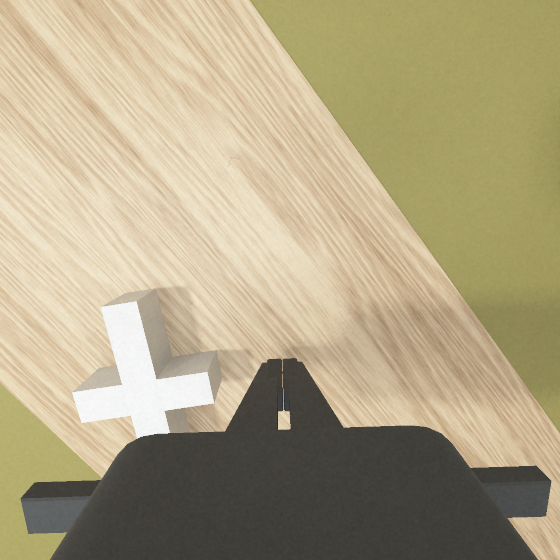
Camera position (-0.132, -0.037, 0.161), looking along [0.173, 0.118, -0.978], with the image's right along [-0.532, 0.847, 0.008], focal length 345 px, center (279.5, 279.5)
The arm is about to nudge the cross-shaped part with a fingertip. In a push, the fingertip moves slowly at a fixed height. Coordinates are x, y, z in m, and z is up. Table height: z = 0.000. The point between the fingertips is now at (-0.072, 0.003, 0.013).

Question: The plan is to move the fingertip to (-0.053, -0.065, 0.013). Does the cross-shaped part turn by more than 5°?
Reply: Yes.

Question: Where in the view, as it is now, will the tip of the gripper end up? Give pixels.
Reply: (130, 325)

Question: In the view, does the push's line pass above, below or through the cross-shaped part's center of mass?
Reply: Above it

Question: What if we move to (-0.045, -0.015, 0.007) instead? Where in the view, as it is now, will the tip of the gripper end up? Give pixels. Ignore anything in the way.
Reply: (220, 385)

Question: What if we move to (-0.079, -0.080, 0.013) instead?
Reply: (127, 259)

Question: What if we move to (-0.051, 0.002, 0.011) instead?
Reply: (257, 397)

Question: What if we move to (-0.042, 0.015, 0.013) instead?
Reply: (269, 426)
